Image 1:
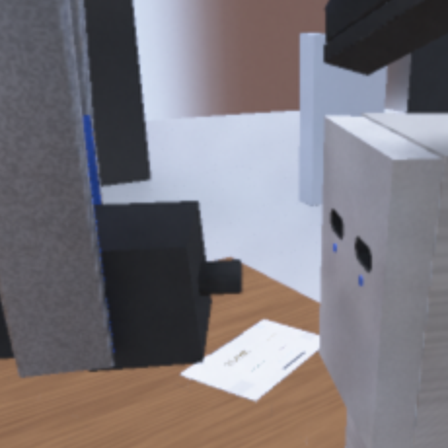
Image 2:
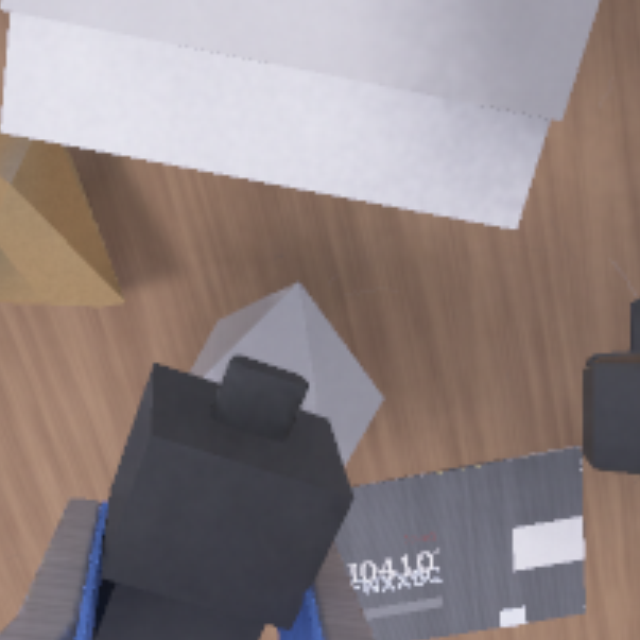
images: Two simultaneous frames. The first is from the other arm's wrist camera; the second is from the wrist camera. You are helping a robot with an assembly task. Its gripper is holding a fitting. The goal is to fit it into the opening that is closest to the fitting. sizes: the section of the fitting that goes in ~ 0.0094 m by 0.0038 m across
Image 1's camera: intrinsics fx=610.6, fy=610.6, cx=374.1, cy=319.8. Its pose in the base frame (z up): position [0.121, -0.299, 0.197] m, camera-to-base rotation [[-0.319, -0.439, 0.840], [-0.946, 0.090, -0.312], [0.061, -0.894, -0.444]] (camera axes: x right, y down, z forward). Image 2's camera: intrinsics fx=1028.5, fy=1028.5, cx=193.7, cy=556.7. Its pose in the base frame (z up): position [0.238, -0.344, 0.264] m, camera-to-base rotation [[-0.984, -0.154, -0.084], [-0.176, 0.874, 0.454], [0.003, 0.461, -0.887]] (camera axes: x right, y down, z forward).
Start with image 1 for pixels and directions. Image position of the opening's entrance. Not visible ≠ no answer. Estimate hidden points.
[363, 254]
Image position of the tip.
[241, 275]
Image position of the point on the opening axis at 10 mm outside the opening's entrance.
[309, 257]
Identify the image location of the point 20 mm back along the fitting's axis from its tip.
[124, 282]
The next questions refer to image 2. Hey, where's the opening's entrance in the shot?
[345, 172]
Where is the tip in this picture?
[271, 370]
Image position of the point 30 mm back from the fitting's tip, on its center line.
[182, 587]
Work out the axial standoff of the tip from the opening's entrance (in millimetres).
22 mm
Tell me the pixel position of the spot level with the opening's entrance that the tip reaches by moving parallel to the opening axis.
[316, 162]
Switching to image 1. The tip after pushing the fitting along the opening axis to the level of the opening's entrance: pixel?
[358, 268]
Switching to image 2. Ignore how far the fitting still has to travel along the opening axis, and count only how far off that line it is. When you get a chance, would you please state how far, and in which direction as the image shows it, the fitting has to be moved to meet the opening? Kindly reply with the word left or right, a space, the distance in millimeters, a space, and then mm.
right 3 mm
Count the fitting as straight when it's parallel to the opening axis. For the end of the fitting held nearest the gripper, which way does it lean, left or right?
left
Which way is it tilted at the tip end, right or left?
right
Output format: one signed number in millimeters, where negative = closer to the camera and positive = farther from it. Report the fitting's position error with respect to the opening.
3
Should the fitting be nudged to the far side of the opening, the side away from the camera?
No
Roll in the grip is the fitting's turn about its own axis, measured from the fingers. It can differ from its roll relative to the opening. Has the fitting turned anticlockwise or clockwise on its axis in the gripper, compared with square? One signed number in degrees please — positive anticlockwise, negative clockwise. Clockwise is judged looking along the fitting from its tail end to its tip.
-2
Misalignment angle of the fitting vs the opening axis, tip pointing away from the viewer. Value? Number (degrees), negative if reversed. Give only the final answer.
-2
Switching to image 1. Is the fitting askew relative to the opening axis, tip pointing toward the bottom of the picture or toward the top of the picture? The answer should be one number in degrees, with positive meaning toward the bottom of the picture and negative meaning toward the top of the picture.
0
